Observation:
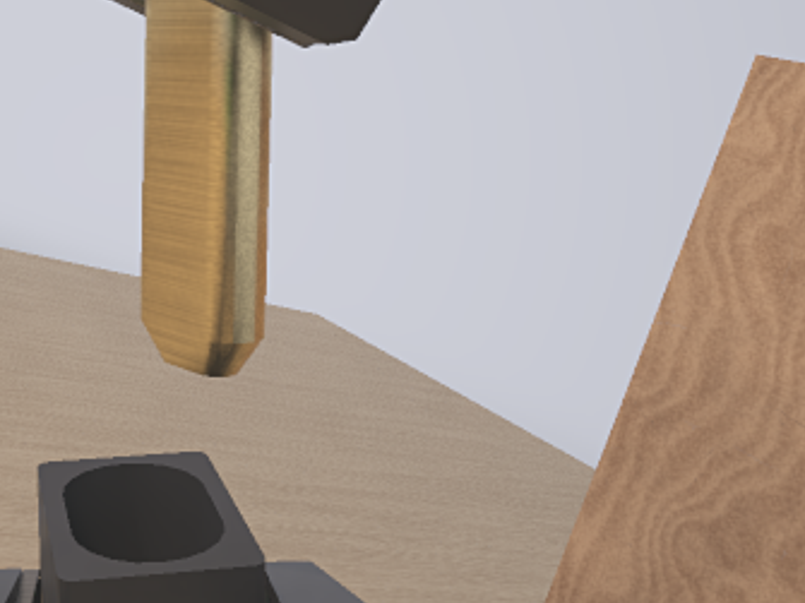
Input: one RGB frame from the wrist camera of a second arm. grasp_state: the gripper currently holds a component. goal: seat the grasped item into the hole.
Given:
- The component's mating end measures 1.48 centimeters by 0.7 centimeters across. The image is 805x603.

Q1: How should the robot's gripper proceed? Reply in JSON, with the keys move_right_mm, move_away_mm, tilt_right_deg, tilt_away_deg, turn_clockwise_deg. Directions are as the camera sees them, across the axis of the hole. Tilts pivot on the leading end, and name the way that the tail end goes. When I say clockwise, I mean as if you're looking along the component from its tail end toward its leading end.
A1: {"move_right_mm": -5.9, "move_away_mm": -6.2, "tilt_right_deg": -2, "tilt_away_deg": -2, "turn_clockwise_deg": 30}

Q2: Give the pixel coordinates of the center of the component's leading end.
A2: (200, 365)

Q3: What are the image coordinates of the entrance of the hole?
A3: (140, 508)

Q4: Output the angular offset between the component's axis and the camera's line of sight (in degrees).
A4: 74 degrees

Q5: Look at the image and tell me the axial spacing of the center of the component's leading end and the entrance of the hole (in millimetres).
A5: 12 mm

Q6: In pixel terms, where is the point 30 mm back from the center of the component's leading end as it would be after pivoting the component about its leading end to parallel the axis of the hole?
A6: (196, 61)

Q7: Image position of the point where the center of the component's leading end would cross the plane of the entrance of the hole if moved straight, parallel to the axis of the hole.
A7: (201, 481)
